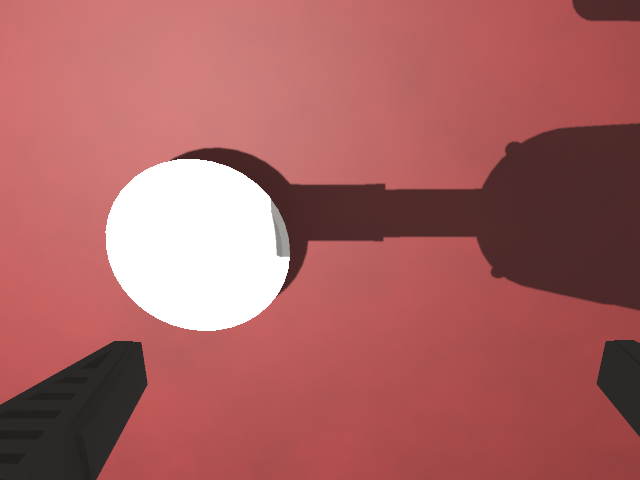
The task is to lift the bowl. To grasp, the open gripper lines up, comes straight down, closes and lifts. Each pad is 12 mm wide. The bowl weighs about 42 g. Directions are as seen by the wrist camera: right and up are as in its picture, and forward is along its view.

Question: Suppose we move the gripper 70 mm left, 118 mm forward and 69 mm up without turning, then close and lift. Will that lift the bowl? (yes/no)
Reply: no

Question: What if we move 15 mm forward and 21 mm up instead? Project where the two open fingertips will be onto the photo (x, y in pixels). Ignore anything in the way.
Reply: (165, 270) and (567, 268)
